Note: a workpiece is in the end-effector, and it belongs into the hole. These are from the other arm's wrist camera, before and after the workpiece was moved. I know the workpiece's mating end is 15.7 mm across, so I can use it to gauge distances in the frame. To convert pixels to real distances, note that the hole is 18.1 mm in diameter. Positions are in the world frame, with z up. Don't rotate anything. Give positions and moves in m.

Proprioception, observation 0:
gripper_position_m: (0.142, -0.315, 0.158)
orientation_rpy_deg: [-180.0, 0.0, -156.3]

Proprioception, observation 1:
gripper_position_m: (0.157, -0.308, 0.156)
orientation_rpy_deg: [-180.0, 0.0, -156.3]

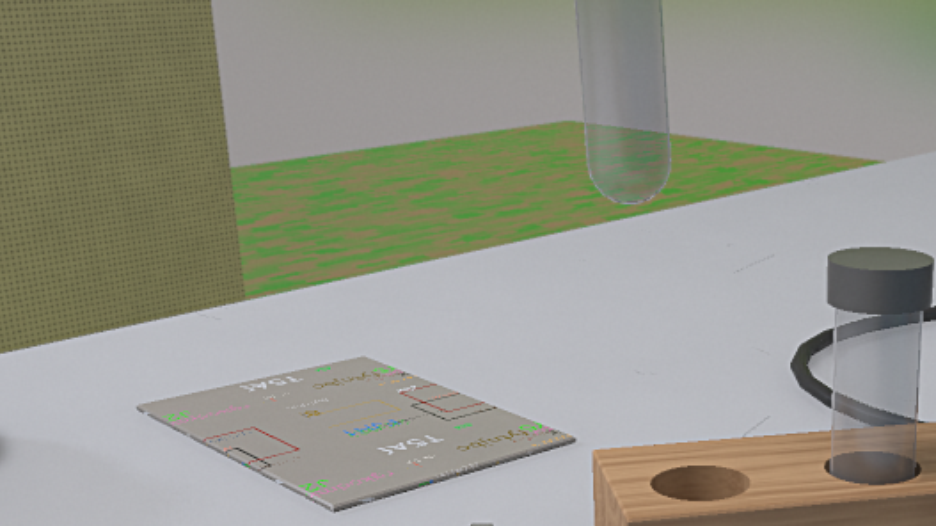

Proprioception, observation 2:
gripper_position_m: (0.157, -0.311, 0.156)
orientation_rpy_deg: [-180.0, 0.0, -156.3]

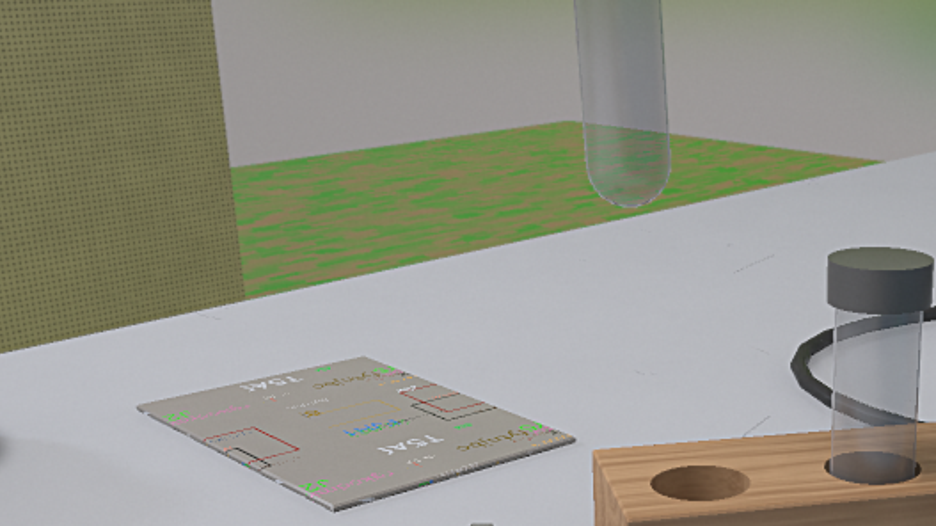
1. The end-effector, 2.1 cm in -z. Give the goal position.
(0.157, -0.311, 0.135)
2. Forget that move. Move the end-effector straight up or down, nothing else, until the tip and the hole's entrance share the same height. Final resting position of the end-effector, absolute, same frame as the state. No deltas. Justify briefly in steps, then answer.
Now at (0.157, -0.311, 0.156)
Move by (0.000, 0.000, -0.044)
x: 0.157 + 0.000 = 0.157
y: -0.311 + 0.000 = -0.311
z: 0.156 - 0.044 = 0.112
Answer: (0.157, -0.311, 0.112)
